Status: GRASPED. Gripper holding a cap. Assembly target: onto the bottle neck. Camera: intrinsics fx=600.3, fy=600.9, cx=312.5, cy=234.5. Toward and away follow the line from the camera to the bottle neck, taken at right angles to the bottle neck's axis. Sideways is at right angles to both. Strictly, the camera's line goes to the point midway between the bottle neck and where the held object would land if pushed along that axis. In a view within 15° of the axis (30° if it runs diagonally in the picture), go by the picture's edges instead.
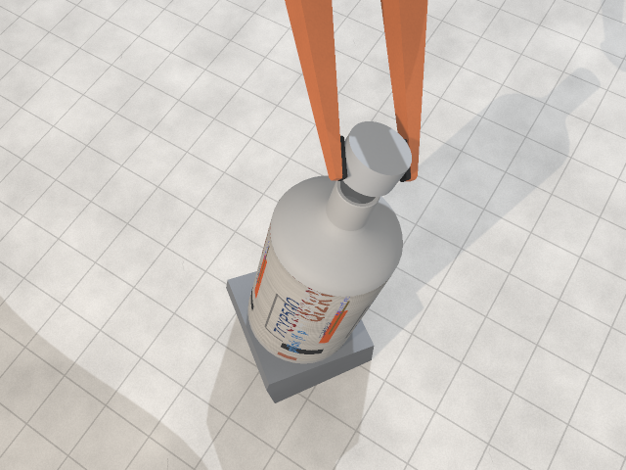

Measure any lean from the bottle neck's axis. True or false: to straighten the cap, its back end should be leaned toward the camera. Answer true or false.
true
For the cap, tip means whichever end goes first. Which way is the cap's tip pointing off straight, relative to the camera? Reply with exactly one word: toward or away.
toward
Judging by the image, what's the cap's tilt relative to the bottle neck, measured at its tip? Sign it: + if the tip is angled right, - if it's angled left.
-7°
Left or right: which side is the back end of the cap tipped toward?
Right
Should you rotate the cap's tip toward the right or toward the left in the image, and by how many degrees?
Toward the right, 7°
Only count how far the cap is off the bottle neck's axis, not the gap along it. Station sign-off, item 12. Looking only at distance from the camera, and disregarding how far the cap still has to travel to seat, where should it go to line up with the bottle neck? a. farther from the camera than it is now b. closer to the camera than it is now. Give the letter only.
a
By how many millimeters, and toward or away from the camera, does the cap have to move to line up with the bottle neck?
2.6 mm away from the camera.
